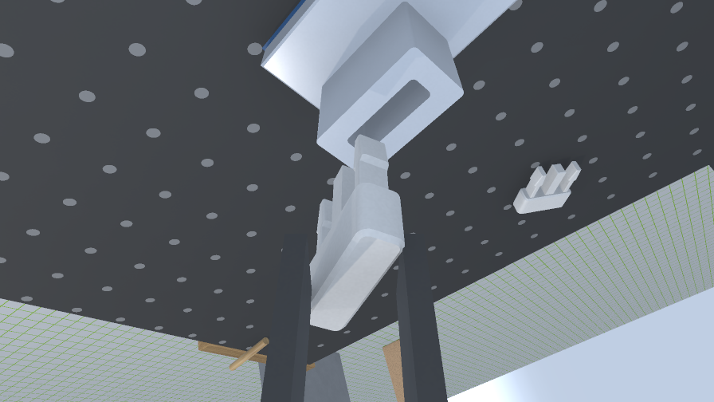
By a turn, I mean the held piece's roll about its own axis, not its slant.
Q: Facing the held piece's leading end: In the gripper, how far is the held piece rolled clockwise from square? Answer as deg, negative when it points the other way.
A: -25

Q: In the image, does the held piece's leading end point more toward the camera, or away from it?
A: Away

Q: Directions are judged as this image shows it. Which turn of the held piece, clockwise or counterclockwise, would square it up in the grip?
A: Counterclockwise
